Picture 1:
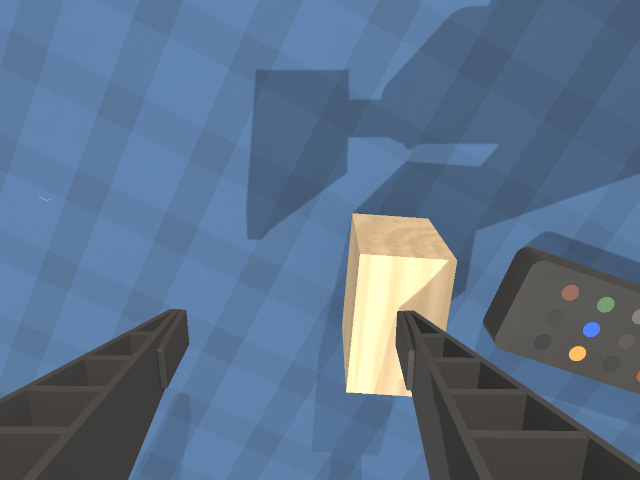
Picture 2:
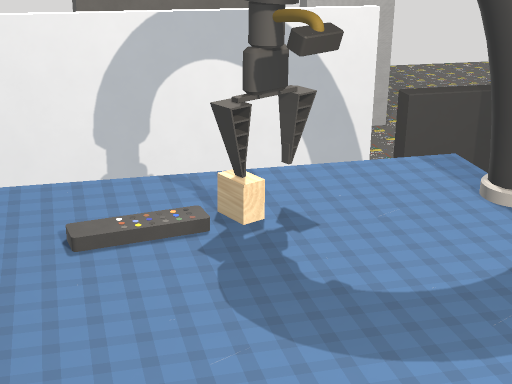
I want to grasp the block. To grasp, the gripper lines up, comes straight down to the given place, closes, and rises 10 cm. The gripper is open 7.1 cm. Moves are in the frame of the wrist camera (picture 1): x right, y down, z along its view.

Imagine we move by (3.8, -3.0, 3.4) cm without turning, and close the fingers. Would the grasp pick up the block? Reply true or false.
true

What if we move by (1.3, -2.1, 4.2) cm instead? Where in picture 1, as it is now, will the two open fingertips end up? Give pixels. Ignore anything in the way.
(245, 260) and (413, 261)

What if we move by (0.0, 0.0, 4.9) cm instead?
(216, 307) and (379, 308)

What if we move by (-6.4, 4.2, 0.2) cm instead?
(3, 448) and (208, 449)

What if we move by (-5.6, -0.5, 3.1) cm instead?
(69, 302) and (245, 303)
